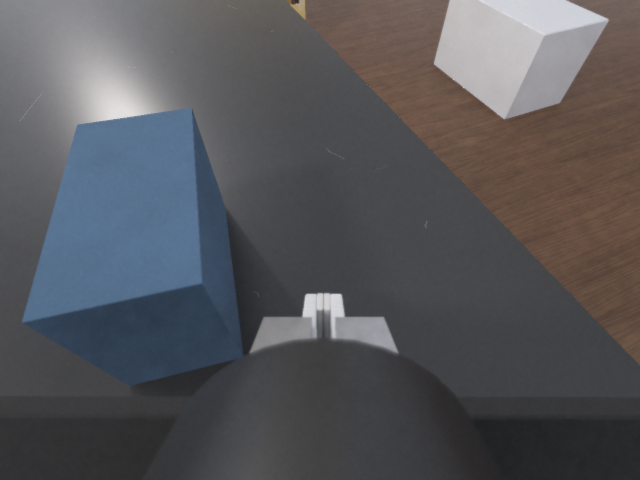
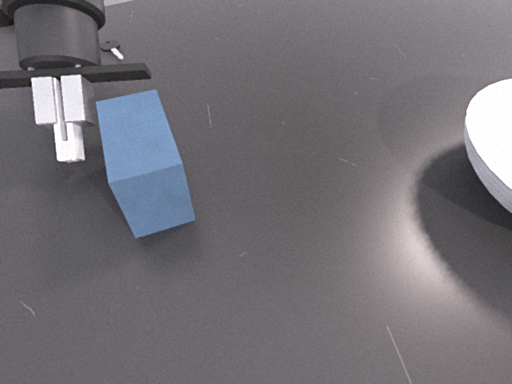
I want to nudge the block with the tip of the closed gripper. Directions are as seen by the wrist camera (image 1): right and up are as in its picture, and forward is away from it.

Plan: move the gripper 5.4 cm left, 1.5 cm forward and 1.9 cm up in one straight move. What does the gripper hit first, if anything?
The block

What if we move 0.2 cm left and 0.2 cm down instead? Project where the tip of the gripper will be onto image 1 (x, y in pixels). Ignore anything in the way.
[317, 320]

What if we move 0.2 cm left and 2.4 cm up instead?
[317, 252]
